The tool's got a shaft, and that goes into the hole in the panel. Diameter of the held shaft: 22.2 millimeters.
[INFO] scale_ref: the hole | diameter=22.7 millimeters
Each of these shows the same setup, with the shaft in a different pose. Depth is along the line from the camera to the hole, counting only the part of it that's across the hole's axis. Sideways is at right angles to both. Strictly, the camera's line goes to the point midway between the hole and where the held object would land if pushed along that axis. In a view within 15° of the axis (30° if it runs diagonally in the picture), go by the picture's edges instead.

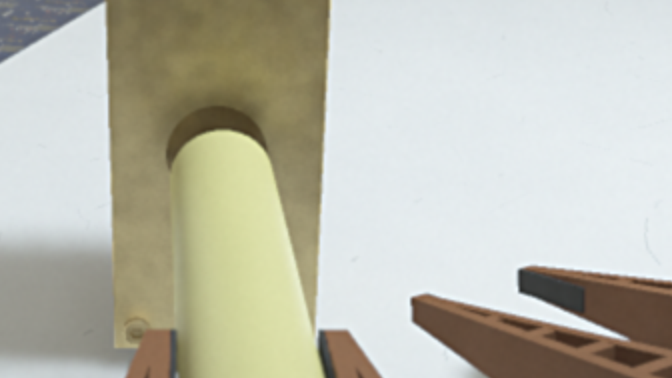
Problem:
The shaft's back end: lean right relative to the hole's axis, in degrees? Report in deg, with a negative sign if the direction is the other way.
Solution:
1
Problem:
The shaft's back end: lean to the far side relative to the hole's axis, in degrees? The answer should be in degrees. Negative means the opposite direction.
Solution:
2
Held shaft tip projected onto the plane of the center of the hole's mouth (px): (219, 161)
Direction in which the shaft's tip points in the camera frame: [-0.02, -0.41, 0.91]

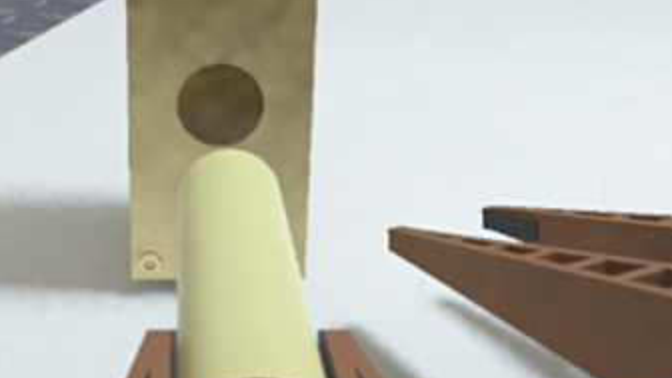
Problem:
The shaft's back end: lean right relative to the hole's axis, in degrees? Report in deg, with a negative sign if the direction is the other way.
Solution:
0
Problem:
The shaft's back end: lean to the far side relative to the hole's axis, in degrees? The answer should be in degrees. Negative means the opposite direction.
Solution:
-1
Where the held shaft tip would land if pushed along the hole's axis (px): (220, 123)
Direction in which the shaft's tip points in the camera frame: [0.00, -0.35, 0.94]

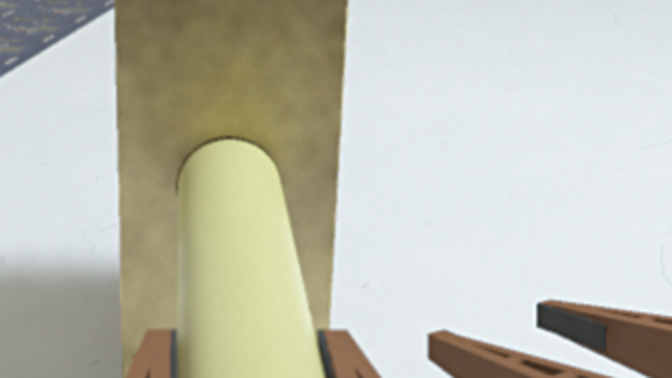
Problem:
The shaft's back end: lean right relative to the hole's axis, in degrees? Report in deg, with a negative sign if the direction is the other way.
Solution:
0
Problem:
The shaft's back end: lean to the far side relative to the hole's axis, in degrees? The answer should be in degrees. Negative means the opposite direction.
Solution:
0
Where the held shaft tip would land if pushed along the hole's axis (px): (228, 184)
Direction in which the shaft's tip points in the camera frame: [0.00, -0.38, 0.92]

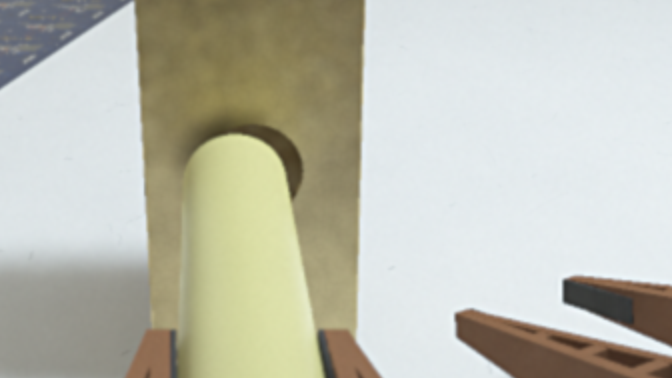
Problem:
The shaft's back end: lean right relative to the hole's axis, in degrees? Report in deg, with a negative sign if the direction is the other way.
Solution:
-1
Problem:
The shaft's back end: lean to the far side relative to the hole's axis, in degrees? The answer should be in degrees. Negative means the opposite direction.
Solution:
1
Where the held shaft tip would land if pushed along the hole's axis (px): (233, 172)
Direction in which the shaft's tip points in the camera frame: [0.01, -0.40, 0.92]

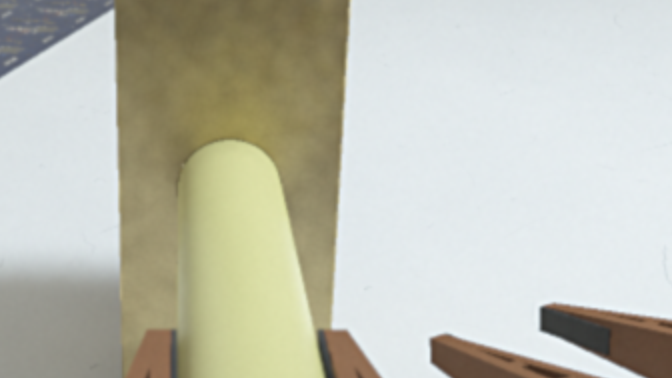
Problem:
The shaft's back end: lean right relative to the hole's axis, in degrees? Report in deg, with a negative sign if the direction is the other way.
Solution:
0
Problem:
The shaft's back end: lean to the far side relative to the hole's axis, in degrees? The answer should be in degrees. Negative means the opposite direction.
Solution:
0
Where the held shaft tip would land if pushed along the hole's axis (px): (228, 188)
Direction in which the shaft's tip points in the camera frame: [0.00, -0.38, 0.92]

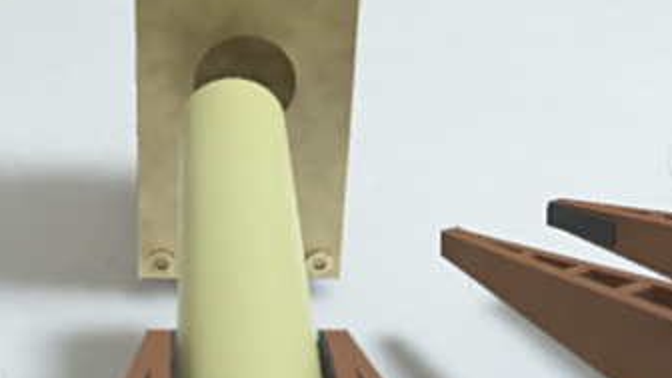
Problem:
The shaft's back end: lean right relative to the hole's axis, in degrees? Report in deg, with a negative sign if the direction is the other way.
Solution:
-1
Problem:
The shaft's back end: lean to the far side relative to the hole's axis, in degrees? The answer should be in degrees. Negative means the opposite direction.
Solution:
8
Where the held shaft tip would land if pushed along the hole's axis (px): (229, 99)
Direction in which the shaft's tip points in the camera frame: [0.00, -0.57, 0.82]

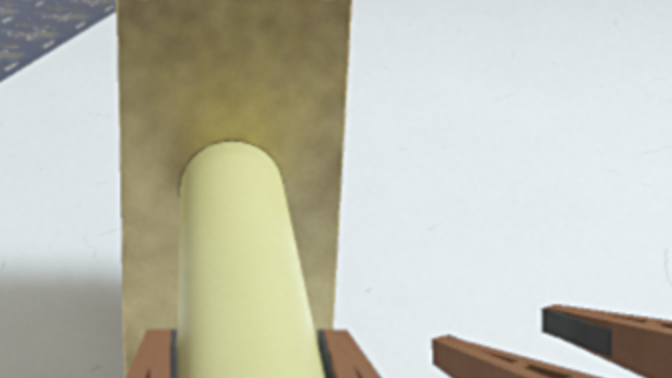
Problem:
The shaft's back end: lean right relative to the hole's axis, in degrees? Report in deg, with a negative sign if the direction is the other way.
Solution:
0
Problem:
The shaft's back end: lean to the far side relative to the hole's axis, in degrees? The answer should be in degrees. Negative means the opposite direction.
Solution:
0
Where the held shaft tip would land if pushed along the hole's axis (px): (231, 189)
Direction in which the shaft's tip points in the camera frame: [0.01, -0.38, 0.93]

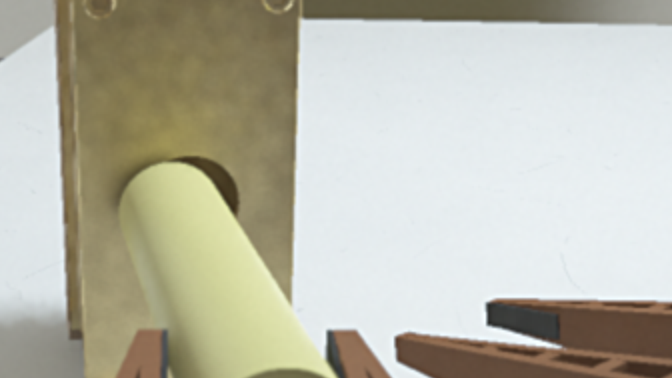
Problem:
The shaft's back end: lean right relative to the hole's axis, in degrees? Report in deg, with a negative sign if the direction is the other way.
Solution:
0
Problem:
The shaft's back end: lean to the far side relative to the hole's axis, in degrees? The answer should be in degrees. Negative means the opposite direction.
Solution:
0
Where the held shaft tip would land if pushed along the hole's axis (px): (168, 208)
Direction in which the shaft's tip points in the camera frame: [-0.16, -0.31, 0.94]
